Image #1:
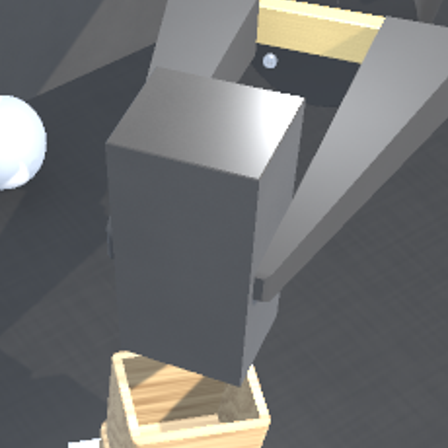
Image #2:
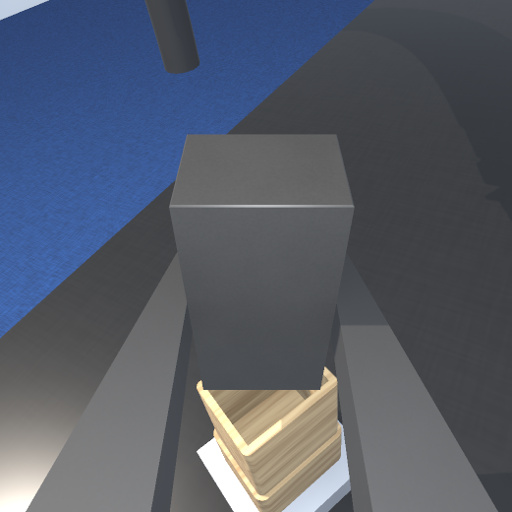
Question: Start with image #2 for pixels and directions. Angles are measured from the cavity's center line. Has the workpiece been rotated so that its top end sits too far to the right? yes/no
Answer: yes
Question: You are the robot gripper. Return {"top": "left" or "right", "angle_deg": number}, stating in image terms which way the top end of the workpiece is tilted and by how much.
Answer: {"top": "right", "angle_deg": 7}
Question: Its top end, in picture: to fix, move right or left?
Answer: left
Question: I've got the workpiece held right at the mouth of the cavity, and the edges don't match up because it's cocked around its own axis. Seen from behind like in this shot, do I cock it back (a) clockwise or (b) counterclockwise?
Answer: b
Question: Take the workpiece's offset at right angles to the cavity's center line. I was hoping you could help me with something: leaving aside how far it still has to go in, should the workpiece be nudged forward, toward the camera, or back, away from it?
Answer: back
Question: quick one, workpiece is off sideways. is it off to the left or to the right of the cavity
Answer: to the right
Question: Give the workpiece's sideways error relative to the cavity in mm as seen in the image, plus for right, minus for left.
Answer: +1.2 mm
